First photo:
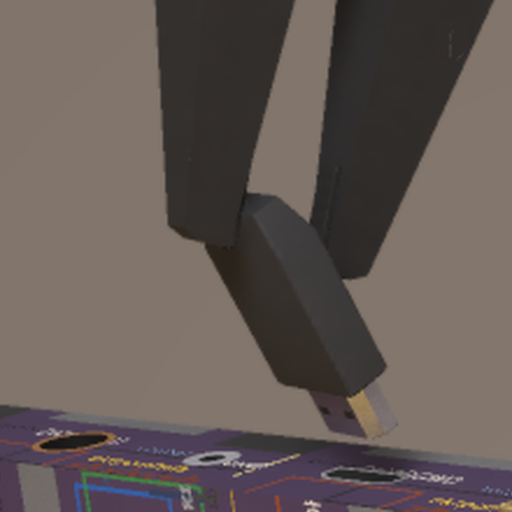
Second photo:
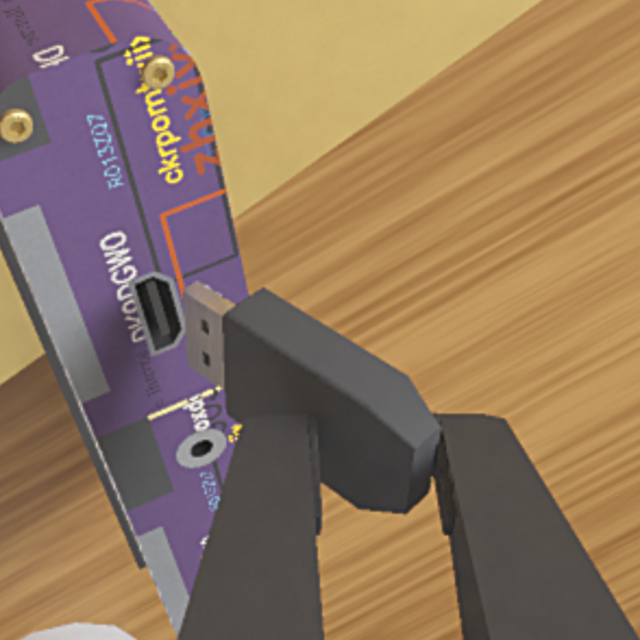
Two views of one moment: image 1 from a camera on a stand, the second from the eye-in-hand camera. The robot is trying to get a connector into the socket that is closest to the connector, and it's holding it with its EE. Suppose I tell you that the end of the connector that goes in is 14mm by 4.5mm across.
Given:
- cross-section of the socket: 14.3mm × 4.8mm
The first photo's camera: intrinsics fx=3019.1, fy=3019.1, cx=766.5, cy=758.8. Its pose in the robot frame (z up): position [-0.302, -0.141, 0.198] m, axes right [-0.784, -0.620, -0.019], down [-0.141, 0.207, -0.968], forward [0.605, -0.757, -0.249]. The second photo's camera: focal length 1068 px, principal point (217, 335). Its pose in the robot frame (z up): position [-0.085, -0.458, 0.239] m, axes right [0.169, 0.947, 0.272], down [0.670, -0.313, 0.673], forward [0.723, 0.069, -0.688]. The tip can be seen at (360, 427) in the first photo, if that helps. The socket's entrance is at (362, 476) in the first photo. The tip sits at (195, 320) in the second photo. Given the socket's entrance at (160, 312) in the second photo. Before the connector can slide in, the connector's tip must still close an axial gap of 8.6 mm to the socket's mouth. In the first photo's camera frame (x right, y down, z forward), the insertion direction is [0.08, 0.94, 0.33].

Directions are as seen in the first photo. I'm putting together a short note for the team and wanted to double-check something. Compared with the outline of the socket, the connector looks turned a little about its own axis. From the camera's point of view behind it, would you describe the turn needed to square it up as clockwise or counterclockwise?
Counterclockwise
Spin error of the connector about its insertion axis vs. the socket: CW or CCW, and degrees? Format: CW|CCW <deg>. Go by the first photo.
CW 9
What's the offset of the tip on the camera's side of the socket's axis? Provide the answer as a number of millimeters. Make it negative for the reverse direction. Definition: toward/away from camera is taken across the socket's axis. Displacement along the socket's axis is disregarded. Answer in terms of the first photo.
+5.5
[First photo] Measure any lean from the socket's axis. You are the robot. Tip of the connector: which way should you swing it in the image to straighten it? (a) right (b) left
b
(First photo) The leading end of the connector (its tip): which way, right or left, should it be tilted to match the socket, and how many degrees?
Left, 19°
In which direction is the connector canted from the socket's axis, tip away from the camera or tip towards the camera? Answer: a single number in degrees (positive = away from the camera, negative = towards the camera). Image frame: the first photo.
+14
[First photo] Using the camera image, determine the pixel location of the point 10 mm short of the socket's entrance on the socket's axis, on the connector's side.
(353, 411)
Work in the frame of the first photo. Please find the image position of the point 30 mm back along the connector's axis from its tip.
(268, 255)
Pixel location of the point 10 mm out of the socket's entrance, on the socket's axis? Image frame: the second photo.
(184, 357)
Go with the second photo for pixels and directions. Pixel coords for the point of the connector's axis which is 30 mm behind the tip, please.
(365, 433)
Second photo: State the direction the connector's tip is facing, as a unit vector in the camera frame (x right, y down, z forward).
[-0.71, -0.47, 0.53]
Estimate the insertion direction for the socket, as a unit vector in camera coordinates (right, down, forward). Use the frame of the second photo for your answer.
[-0.37, -0.64, 0.68]
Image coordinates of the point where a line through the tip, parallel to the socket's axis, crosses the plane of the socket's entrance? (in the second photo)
(174, 282)
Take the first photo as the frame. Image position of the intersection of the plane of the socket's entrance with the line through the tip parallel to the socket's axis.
(367, 484)
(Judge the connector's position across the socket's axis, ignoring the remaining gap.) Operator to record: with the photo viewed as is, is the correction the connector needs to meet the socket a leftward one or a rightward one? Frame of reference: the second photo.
Leftward
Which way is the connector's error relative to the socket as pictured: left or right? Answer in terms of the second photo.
Right
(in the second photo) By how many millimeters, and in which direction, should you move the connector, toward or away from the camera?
3.9 mm away from the camera
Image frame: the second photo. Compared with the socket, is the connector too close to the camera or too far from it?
Too close
